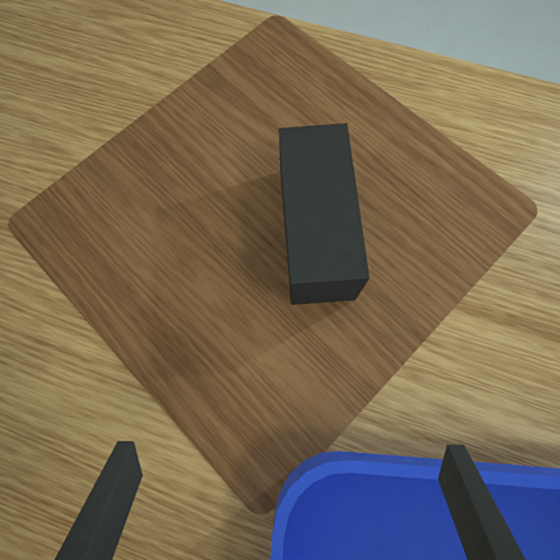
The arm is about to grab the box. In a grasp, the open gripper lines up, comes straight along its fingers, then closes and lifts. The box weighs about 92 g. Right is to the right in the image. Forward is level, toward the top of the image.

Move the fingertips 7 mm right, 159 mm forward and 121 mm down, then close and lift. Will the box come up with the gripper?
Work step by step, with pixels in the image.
Open fingertips: [231, 198] and [362, 197]
Their height above the table: 52 mm
Way in: clear.
The fingers overlap it by 18 mm from their tips.
Width at the pads: 51 mm
Once gripped, the pads press on it head-on.
Weight: about 92 g
Center of mass: [318, 216]
The pads can hold that.
Answer: Yes

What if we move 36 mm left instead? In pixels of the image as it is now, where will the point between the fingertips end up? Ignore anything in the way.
[175, 460]

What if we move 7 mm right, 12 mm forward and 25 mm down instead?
[306, 417]

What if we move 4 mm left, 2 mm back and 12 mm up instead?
[276, 475]

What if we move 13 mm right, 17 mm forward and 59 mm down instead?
[315, 403]

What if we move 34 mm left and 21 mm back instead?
[175, 535]

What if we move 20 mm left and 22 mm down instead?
[235, 452]

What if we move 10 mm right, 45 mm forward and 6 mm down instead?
[317, 323]
